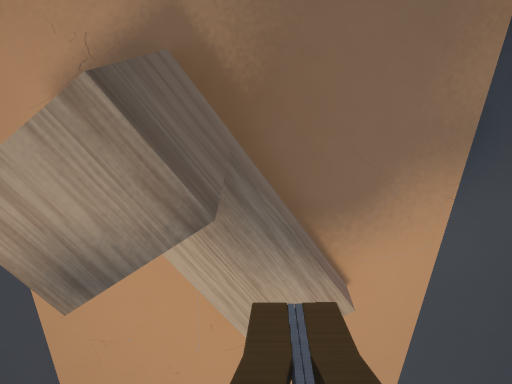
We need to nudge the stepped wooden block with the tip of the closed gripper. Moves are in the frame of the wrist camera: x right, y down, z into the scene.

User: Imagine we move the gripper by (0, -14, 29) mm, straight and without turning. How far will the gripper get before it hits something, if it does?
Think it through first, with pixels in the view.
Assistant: Path of the gripper's tip: (293, 314) to (285, 249)
Height above the table: 63 mm to 30 mm
Nothing is in the way.
Answer: All the way

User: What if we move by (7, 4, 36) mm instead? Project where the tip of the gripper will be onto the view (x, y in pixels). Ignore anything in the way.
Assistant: (301, 293)

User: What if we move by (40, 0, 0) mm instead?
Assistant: (430, 315)

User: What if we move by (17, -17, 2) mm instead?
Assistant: (351, 255)

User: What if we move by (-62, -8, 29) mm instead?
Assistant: (120, 264)
